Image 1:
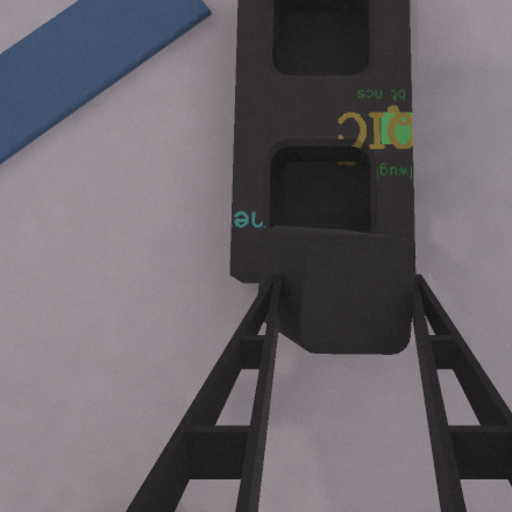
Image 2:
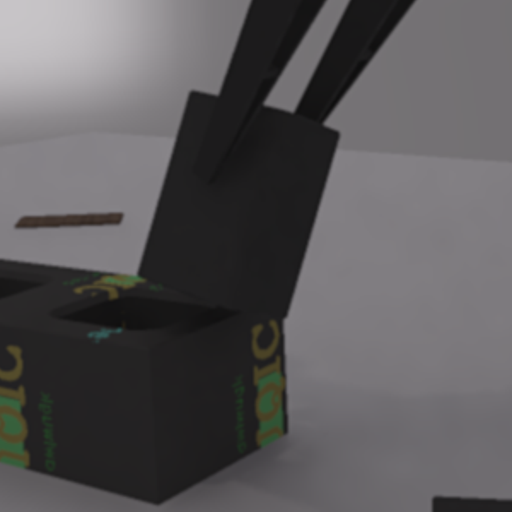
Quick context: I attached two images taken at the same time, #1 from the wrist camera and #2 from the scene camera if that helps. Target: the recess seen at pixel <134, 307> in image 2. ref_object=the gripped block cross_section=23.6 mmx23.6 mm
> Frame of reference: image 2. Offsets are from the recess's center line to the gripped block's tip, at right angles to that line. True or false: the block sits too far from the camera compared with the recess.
False
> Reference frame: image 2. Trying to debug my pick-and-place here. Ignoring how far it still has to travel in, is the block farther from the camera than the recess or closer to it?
Closer
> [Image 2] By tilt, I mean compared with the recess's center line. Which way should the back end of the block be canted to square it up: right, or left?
It should be canted left.
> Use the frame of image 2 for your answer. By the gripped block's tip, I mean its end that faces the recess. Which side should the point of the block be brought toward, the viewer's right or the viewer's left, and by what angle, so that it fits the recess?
The viewer's right, 19°
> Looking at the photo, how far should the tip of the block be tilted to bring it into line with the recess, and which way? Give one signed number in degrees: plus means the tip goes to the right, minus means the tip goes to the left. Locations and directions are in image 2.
19°
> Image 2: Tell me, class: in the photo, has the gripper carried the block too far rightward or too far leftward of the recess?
It has carried it too far rightward.
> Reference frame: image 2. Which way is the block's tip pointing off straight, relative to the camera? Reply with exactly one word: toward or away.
toward
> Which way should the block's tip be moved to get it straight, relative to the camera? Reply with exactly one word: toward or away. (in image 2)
away
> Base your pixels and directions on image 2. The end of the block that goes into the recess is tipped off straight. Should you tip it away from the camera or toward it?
away
